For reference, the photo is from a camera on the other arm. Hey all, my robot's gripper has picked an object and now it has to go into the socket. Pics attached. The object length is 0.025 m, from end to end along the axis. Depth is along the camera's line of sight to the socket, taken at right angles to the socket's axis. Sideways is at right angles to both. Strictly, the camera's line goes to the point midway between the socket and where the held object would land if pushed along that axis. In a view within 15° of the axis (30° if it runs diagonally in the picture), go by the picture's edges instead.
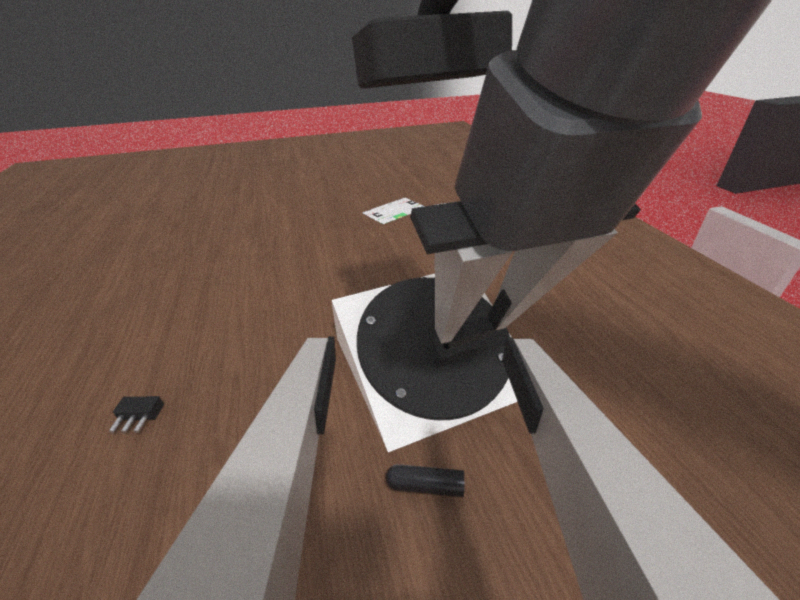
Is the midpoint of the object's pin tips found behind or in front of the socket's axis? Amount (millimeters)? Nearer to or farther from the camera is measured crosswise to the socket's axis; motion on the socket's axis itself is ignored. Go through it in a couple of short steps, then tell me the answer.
Leading end at (463, 342), socket at (457, 342)
Gap along the axis ≈ 8.7 mm
Pushed straight in, it lands at (460, 348)
Its miss has a component of 3.8 px toward the viewer
Scale that way ≈ 1.27 px/mm
Offset = 3.8 / 1.27 = 3.0 mm
Answer: In front, 3.0 mm
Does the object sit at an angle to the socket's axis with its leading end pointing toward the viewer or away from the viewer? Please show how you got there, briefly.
If it were straight, the object would be seen about 32° from end-on
It's seen about 22° from end-on
Its back end leans 32 - 22 = 10° toward the viewer, so its leading end points away from the viewer
Answer: Away
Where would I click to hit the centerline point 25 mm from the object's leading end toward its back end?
(471, 328)
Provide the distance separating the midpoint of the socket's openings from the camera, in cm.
27.4 cm
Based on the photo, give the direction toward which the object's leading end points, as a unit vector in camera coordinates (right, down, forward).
[-0.04, 0.43, 0.90]
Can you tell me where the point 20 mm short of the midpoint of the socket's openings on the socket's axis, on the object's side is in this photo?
(464, 327)
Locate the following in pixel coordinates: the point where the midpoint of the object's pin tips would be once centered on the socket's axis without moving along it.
(460, 336)
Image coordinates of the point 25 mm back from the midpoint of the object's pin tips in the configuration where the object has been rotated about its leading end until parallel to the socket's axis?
(474, 322)
